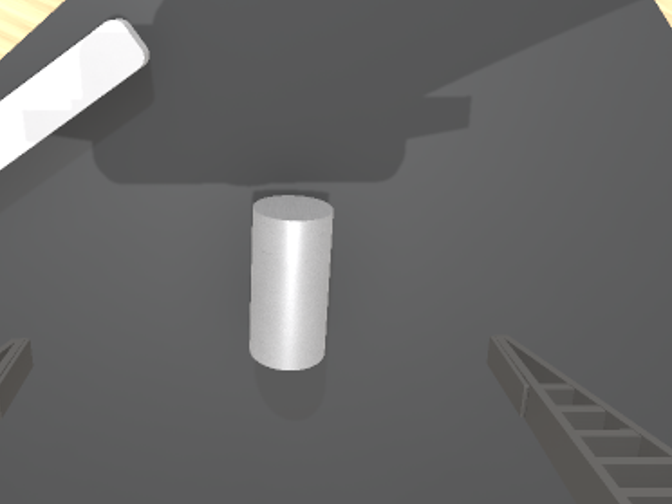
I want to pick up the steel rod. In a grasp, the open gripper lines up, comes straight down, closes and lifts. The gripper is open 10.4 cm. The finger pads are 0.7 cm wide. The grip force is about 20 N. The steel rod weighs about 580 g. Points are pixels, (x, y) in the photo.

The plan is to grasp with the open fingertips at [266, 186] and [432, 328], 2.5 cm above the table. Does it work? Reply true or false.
false
